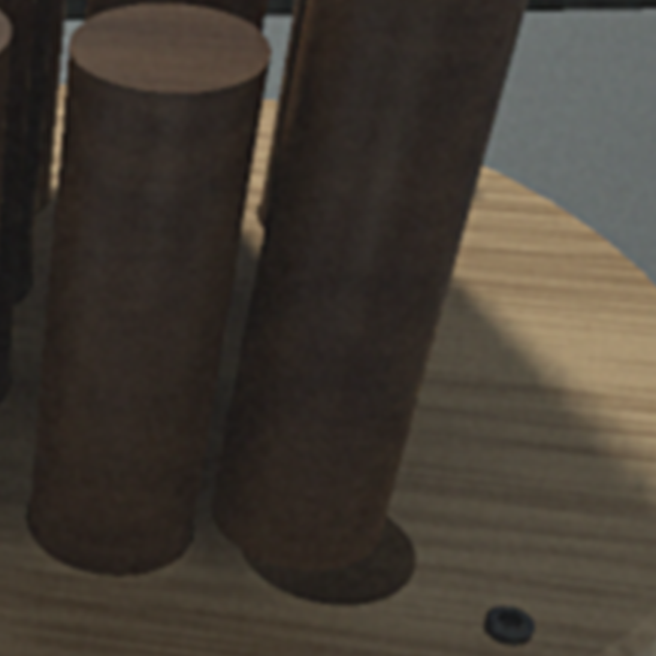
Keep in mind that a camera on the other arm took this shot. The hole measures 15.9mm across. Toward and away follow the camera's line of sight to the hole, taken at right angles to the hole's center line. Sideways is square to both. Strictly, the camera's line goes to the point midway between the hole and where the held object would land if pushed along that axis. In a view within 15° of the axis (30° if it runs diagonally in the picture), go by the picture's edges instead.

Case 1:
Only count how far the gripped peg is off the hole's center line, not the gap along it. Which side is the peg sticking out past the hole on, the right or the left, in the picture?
left
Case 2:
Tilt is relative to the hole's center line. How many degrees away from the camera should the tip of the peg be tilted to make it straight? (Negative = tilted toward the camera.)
2°
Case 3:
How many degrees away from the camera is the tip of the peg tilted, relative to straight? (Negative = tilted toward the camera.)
-2°
